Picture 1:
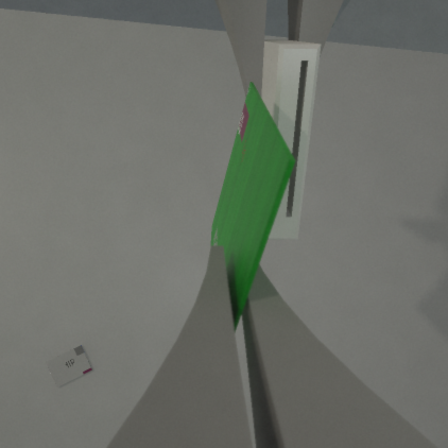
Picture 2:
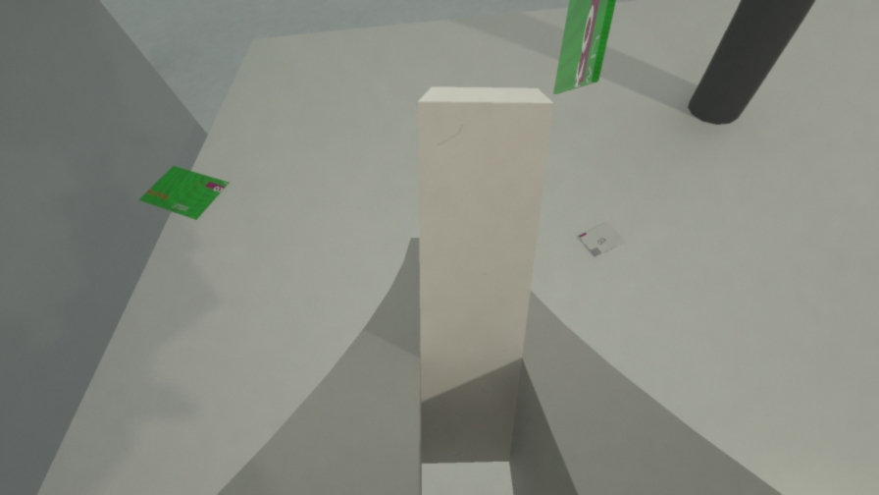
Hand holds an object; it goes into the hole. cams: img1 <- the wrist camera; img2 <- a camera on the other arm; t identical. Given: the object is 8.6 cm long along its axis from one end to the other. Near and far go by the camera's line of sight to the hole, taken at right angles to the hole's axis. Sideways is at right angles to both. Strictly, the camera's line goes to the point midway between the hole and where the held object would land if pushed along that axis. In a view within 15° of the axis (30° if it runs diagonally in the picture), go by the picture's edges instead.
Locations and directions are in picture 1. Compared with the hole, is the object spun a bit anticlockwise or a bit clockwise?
clockwise
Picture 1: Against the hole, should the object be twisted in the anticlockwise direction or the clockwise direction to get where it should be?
anticlockwise
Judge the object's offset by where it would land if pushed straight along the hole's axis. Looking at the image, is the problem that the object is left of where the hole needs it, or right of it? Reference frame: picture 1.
It's left of it.
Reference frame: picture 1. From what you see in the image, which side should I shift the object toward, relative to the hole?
The right
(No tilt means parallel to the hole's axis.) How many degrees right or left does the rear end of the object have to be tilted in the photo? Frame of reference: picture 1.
3° right.
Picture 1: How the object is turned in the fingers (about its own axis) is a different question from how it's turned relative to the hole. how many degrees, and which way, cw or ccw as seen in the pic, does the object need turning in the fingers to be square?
14° ccw
